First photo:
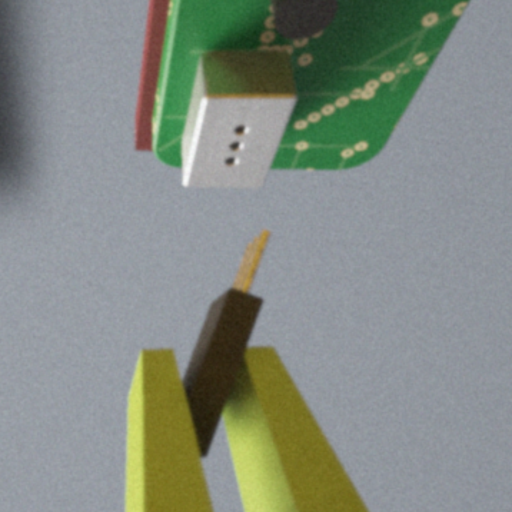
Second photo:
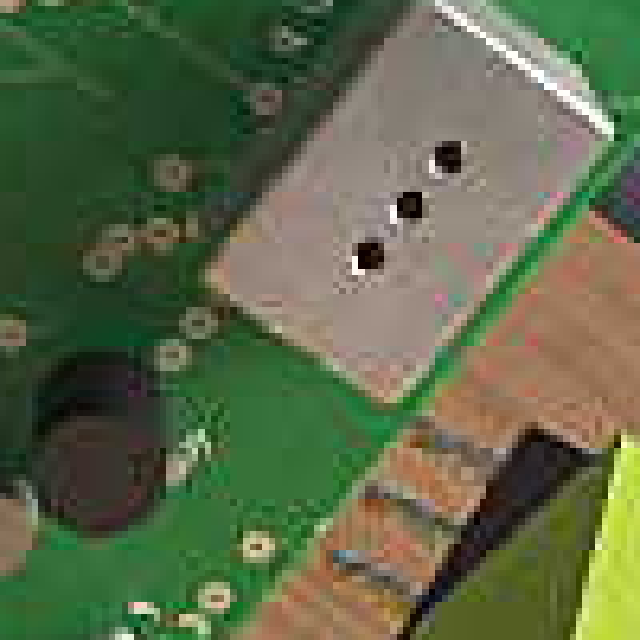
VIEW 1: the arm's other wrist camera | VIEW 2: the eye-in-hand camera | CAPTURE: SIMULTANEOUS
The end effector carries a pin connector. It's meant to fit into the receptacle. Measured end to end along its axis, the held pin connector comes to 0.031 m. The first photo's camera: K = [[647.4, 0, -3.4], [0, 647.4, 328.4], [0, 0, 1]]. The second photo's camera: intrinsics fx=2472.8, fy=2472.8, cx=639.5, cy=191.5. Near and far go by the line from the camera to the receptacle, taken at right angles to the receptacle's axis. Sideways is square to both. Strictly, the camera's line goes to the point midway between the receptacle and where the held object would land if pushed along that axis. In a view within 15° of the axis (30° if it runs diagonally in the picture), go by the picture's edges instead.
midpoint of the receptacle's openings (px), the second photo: [409, 208]
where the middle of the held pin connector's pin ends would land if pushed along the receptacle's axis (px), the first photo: [245, 115]
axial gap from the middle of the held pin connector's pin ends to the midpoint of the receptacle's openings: 23.5 mm
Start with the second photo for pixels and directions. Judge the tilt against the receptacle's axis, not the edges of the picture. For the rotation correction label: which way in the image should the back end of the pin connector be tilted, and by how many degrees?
Left, 28°
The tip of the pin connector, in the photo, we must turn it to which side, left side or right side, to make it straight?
right
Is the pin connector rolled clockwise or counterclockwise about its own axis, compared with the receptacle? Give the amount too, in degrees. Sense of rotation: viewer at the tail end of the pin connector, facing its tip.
4° clockwise
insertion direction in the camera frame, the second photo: [-0.19, -0.35, 0.92]
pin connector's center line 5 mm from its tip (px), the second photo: [434, 528]
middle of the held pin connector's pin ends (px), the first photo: [258, 238]
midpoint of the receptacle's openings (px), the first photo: [235, 146]
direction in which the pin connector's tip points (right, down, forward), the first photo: [0.37, -0.93, 0.07]
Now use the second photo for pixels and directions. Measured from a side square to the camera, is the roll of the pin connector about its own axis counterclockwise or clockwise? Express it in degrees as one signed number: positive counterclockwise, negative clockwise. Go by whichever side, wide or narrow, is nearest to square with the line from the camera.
-3
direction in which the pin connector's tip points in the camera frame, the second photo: [-0.62, -0.21, 0.76]
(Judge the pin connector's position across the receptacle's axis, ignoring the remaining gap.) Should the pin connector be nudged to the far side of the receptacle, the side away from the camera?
No
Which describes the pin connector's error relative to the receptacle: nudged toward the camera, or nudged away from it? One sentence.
It's nudged away from the camera.
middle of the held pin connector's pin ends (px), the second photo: [374, 494]
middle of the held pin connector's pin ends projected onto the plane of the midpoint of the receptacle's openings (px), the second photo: [335, 298]
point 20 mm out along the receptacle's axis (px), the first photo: [245, 246]
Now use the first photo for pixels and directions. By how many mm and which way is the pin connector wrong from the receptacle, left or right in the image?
1.9 mm right
